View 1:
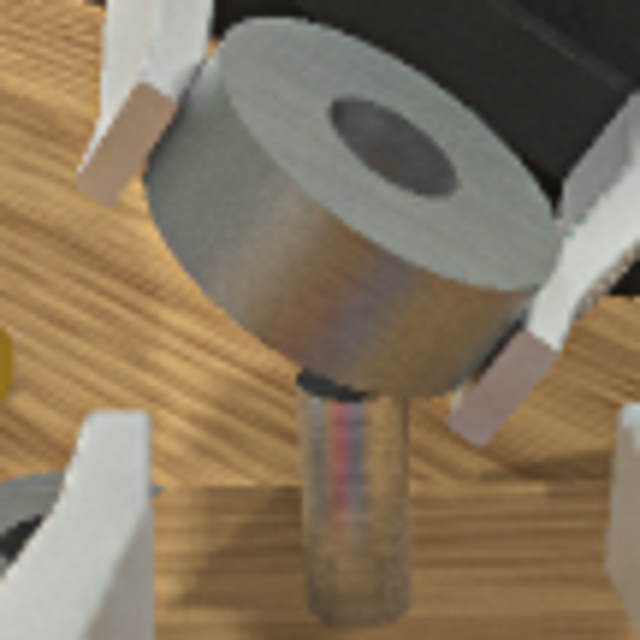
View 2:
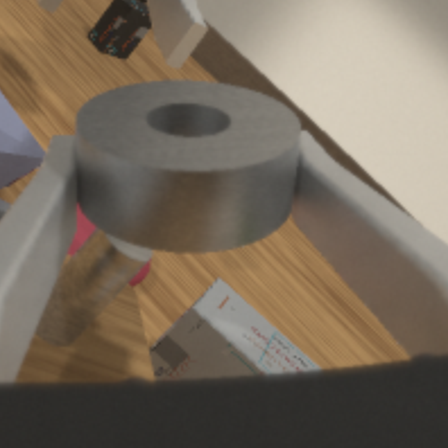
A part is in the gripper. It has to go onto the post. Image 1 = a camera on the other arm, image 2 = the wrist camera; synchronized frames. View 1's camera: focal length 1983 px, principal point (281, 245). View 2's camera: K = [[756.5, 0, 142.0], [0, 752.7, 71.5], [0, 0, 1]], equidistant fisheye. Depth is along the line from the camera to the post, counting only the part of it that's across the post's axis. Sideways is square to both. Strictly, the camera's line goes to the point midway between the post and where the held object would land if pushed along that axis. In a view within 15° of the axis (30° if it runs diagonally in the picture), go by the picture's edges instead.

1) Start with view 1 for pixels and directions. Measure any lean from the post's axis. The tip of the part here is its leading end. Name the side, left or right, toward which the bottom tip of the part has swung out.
left
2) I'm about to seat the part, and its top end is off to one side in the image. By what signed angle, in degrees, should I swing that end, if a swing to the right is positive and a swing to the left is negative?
-33°
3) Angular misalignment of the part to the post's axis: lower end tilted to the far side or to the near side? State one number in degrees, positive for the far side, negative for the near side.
11
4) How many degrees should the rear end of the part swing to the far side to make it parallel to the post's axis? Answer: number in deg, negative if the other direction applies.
11
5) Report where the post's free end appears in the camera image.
(351, 377)
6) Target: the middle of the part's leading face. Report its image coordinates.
(313, 258)
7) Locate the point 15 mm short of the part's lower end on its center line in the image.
(377, 170)
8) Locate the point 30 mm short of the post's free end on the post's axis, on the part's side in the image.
(343, 156)
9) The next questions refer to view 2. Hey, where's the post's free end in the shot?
(127, 238)
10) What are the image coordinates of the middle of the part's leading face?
(184, 194)
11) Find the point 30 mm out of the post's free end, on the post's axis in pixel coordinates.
(207, 145)
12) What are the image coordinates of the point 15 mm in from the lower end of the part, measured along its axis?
(187, 135)
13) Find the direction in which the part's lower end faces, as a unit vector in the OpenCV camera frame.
[-0.02, 0.94, 0.34]
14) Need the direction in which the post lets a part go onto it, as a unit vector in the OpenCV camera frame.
[-0.59, 0.76, 0.29]
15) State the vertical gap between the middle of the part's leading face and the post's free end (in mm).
17 mm
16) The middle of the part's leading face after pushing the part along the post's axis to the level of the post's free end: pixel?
(141, 244)
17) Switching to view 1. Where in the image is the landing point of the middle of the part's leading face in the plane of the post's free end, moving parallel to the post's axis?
(318, 378)
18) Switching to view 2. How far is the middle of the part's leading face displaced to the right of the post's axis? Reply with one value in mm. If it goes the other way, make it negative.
3
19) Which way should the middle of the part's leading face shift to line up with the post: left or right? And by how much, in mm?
Left, 3 mm
